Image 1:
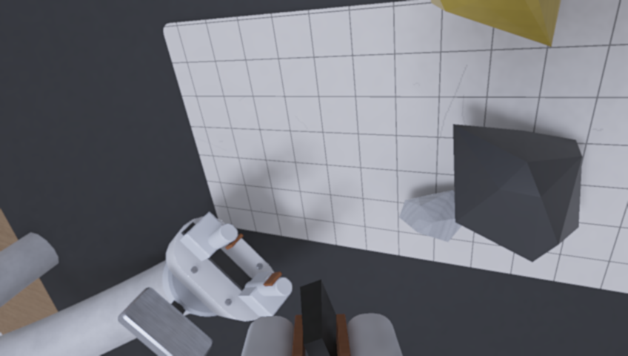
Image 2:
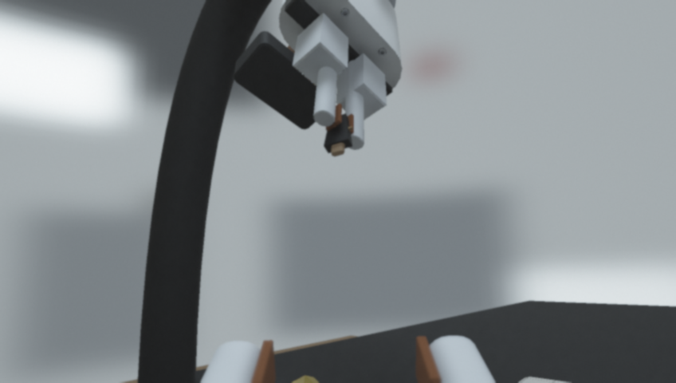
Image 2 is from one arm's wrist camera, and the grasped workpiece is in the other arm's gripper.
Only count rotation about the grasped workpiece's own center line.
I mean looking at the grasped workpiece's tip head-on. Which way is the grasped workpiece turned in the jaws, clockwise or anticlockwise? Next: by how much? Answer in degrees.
Clockwise, 20°
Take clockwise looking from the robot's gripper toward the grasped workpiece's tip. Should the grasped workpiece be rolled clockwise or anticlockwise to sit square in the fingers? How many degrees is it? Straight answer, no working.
Clockwise, 20°
